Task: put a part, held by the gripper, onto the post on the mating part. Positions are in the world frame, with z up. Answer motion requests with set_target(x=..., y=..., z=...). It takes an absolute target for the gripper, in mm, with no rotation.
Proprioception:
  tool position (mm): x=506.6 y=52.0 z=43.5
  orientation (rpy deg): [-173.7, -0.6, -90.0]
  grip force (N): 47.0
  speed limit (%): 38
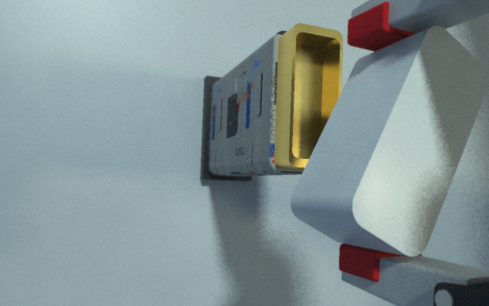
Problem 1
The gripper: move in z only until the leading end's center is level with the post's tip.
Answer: set_target(x=506.6, y=52.0, z=15.7)
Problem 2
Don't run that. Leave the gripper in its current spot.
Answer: set_target(x=506.6, y=52.0, z=43.5)
